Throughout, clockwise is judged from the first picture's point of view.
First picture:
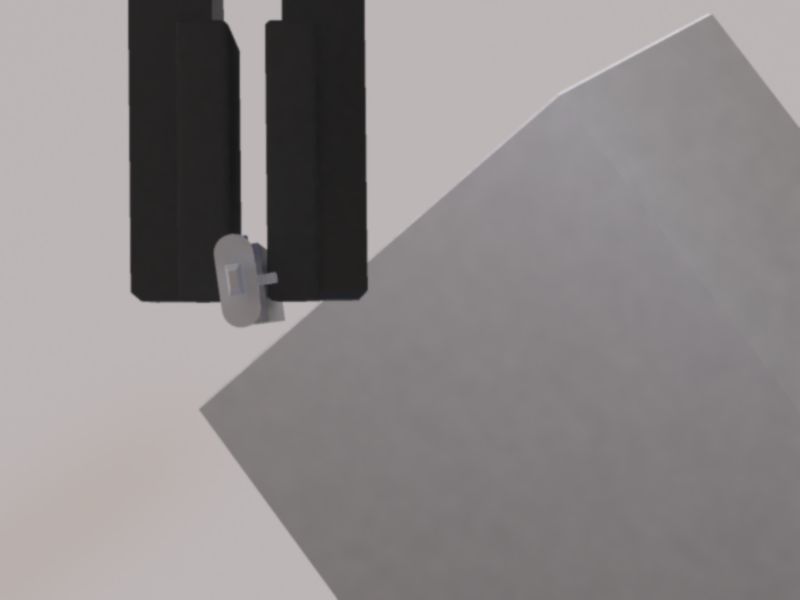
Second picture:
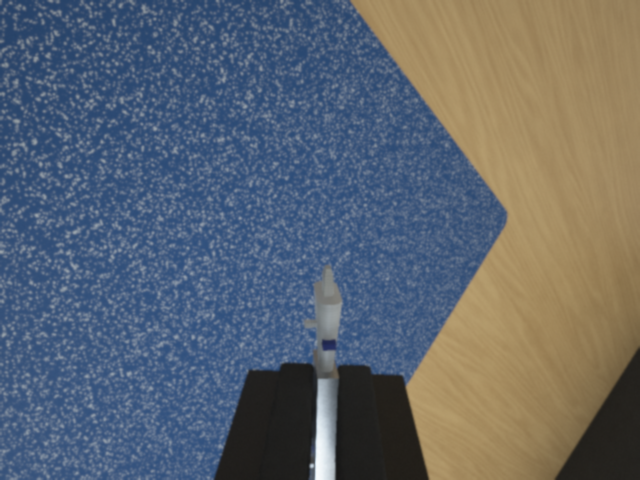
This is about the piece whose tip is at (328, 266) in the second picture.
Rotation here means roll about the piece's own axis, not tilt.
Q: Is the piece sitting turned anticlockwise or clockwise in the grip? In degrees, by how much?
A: 7° anticlockwise
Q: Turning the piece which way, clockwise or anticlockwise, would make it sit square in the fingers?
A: Clockwise
